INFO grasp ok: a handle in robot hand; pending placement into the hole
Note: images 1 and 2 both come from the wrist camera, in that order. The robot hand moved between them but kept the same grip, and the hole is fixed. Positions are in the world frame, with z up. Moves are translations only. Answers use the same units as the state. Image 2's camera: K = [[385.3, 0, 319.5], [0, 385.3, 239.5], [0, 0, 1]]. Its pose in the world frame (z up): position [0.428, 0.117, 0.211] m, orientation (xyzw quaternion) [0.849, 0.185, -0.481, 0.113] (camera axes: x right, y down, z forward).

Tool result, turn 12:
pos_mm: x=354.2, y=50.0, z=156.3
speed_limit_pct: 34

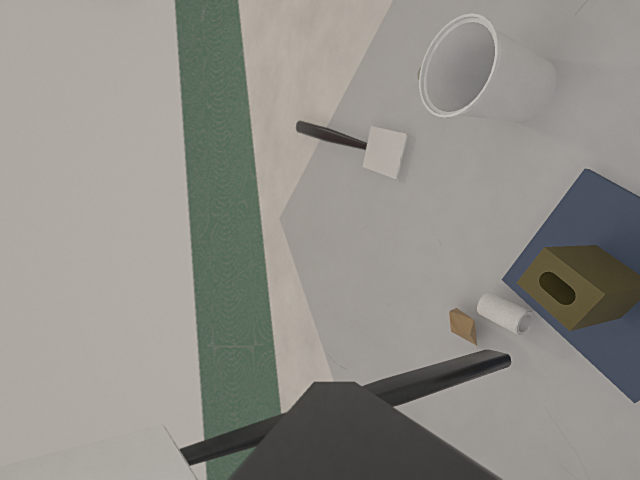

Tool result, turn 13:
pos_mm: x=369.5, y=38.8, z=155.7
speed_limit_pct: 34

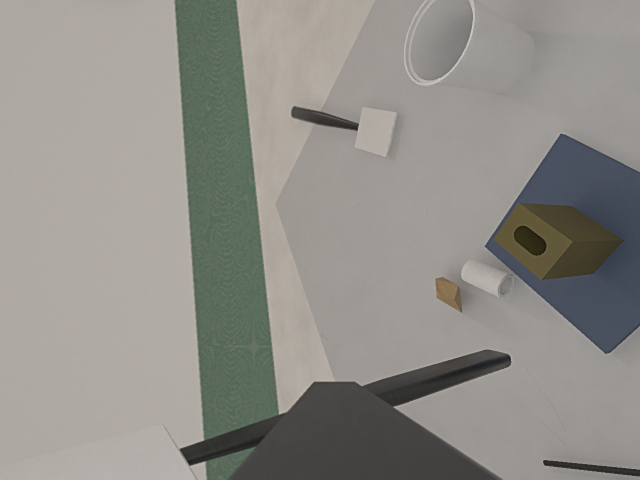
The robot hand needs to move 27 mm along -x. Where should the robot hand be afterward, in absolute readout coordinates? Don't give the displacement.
x=342.5, y=38.8, z=155.7
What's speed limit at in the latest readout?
34%
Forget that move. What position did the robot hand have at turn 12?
x=354.2, y=50.0, z=156.3
